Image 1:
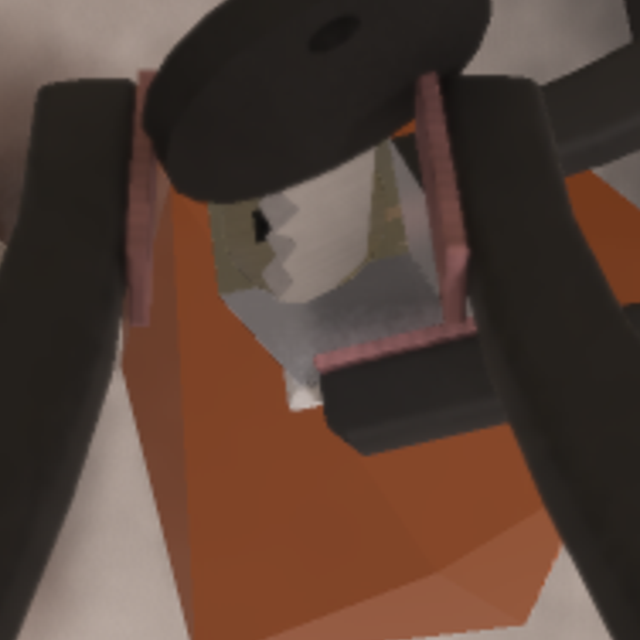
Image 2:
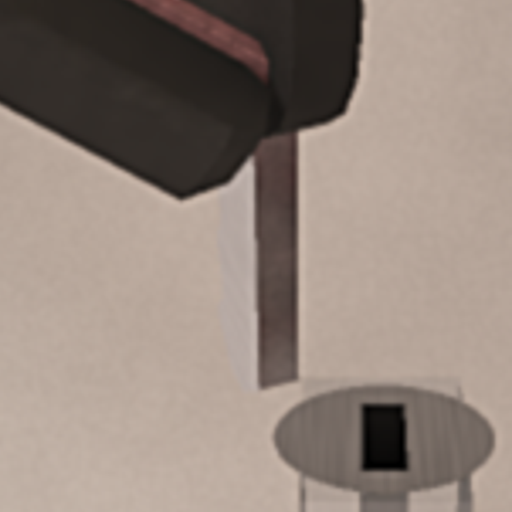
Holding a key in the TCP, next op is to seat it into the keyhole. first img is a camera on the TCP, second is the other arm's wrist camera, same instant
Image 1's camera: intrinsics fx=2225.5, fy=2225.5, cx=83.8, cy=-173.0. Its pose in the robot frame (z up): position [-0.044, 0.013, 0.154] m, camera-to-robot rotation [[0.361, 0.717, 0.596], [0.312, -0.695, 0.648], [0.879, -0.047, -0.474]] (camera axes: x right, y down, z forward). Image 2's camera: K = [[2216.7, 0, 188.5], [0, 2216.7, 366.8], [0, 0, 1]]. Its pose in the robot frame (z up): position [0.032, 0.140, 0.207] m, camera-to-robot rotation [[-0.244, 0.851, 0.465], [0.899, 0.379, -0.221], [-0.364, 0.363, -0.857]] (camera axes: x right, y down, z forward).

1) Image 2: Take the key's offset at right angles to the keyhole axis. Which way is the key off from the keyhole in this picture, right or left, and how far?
Left, 8 mm
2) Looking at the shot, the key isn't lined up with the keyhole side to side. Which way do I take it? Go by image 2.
Right
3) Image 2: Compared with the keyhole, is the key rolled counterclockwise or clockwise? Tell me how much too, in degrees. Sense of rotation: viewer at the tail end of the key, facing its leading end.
20.9° counterclockwise
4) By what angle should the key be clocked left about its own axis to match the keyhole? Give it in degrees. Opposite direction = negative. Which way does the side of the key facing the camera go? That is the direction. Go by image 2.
20.9
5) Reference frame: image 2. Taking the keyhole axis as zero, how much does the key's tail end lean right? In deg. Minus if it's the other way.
0.3
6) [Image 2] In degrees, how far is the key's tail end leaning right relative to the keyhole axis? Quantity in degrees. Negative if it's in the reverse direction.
0.3
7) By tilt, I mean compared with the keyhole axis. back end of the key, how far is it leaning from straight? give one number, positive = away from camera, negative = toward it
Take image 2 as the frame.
-17.1°
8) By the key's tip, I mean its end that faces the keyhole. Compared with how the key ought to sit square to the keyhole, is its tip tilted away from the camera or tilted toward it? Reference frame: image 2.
Away from the camera
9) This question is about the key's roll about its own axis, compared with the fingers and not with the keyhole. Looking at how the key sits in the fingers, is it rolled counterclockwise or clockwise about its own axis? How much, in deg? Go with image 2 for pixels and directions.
27.0° counterclockwise
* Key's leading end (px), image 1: [310, 282]
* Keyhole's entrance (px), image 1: [303, 215]
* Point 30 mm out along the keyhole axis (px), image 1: [193, 67]
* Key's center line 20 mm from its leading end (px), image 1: [314, 173]
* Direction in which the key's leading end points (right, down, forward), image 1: [0.07, 0.57, 0.82]
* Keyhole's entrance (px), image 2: [383, 437]
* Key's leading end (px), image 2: [256, 374]
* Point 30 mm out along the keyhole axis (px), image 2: [388, 1]
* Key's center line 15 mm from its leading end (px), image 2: [252, 197]
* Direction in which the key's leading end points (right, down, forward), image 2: [0.04, 0.71, 0.70]
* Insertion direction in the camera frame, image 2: [0.03, 0.89, 0.46]
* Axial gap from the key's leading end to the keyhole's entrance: 5 mm
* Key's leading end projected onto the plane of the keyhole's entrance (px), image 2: [258, 443]
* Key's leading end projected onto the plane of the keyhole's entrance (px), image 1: [327, 303]
